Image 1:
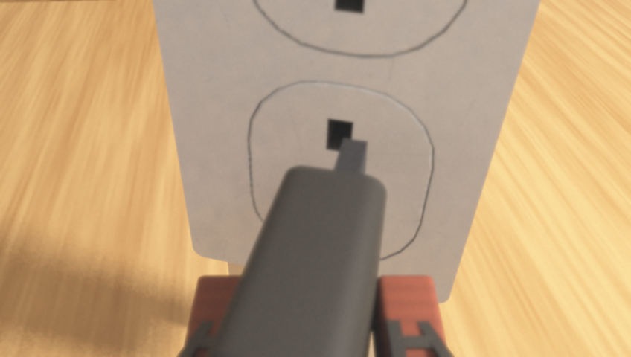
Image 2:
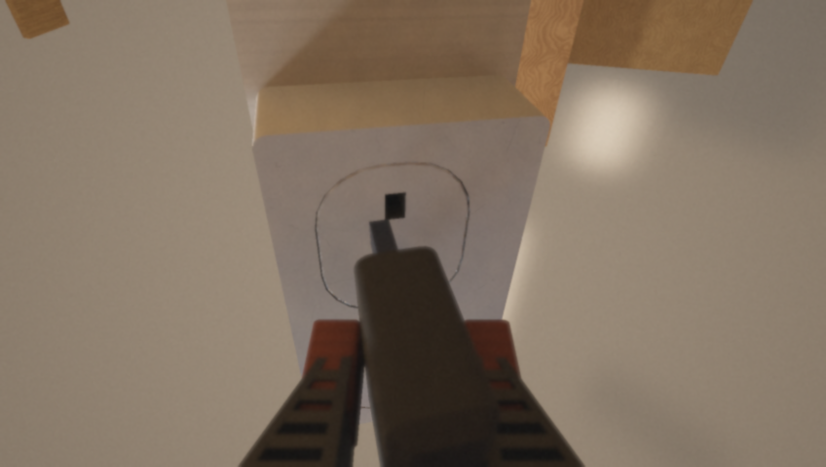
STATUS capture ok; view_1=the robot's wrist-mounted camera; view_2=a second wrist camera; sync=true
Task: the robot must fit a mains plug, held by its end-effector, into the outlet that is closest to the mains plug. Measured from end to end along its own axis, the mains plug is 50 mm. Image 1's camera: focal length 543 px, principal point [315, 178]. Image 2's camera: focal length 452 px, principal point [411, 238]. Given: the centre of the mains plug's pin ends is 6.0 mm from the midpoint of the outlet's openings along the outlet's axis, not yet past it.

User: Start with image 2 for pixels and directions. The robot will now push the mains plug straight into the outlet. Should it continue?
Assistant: Not yet. Move the mains plug 4.3 mm to the right and 0.5 mm nearer to the camera. Then slide it straight in.
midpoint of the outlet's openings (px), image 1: [335, 182]
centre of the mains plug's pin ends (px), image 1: [352, 201]
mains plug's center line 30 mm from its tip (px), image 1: [315, 342]
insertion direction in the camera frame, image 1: [0.22, -0.62, 0.75]
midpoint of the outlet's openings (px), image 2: [394, 244]
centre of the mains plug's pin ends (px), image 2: [381, 269]
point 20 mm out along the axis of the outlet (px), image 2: [414, 309]
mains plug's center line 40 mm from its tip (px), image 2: [425, 443]
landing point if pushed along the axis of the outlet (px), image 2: [377, 251]
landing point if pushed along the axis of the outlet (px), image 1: [357, 181]
